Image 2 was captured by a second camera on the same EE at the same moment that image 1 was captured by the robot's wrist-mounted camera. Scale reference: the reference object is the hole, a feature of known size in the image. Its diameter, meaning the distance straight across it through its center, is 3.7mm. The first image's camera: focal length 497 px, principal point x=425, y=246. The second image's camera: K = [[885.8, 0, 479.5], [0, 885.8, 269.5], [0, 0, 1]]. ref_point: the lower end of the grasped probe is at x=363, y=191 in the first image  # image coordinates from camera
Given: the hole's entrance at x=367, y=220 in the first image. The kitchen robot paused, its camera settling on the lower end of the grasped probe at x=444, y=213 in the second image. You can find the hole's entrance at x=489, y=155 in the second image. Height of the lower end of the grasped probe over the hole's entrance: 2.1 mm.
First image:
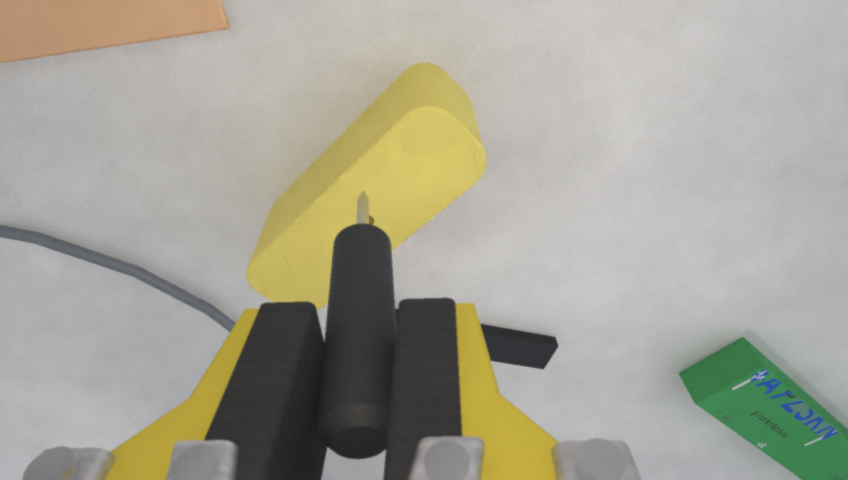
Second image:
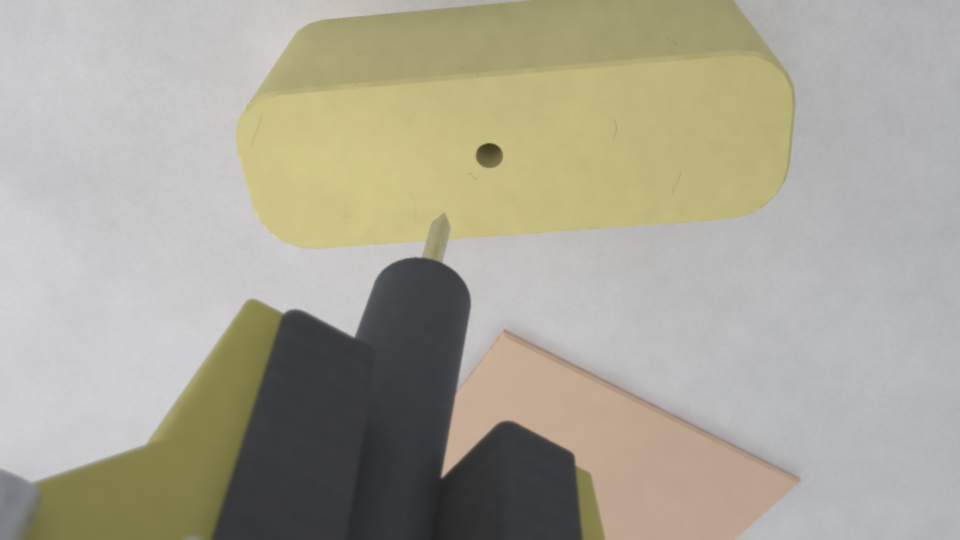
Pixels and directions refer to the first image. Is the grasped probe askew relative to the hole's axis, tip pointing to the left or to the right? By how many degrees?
left, 3°
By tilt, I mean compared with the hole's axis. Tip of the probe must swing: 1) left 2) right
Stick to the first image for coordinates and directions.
2
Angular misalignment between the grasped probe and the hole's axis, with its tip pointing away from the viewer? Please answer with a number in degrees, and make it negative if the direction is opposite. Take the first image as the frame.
1
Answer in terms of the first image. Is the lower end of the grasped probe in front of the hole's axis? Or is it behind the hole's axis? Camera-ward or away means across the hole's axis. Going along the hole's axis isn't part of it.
in front
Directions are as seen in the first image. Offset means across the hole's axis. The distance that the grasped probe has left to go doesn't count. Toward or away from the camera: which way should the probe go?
Away from the camera
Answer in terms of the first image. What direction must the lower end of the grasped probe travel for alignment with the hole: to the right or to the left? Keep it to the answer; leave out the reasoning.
right
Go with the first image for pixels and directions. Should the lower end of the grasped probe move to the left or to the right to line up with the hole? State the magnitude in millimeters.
right, 2 mm
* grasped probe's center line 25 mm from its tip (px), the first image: x=362, y=255
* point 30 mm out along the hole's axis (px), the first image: x=357, y=303
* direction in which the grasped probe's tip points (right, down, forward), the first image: [-0.09, -0.60, 0.80]
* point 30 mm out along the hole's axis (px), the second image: x=483, y=276
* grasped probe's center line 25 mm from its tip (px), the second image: x=417, y=313
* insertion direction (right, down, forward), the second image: [0.03, -0.54, 0.84]
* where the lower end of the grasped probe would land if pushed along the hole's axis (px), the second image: x=445, y=206
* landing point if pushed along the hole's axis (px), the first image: x=363, y=186
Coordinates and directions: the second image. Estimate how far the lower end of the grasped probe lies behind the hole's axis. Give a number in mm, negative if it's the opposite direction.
8
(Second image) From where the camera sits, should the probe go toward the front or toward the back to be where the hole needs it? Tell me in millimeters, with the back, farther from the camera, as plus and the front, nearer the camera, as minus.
-8 mm
